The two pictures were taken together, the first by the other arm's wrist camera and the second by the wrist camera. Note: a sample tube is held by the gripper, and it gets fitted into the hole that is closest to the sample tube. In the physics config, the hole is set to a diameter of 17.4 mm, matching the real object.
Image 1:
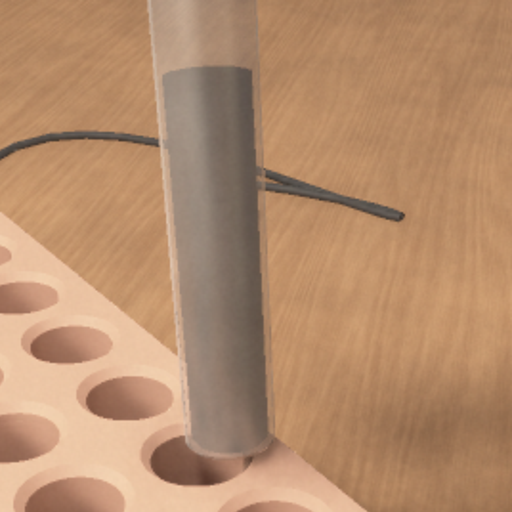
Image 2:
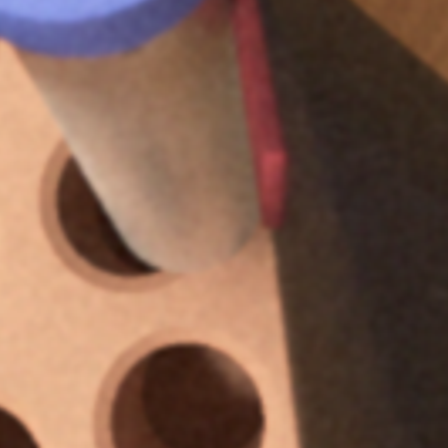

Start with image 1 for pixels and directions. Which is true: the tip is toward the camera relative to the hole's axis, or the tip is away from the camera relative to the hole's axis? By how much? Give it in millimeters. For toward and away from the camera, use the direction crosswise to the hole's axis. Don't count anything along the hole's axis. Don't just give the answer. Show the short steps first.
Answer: Tip at [230, 441], hole at [197, 452]
Gap along the axis ≈ 1.2 mm
Pushed straight in, it lands at [230, 446]
Its miss has a component of 6.1 px away from the camera
Scale that way ≈ 3.11 px/mm
Offset = 6.1 / 3.11 = 2.0 mm
Final answer: away, 2.0 mm
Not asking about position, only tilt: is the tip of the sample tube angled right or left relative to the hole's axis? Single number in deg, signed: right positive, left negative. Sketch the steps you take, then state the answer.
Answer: Tip at [230, 441]
50 mm back along its center line: [213, 170]
If it were straight, that would be at [231, 183]
The difference has a component of 17.2 px left
At about 6.18 px/mm, that's 17.2 / 6.18 = 2.8 mm
Its rear end leans asin(2.8 / 50) = 3° that way, so its tip points right
Final answer: 3
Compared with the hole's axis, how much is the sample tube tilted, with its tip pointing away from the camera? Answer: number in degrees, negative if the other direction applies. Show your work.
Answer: If it were straight, the sample tube would be seen about 55° from end-on
It's seen about 63° from end-on
Its rear end leans 63 - 55 = 8° away from the camera, so its tip points toward the camera
Final answer: -8
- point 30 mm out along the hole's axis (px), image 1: [194, 307]
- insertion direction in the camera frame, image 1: [-0.02, 0.81, 0.59]
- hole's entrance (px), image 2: [130, 198]
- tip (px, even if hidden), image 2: [187, 198]
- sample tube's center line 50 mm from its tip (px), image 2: [153, 103]
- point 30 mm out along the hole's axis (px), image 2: [107, 189]
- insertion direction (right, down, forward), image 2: [0.07, 0.22, 0.97]
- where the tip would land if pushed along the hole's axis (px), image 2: [188, 199]
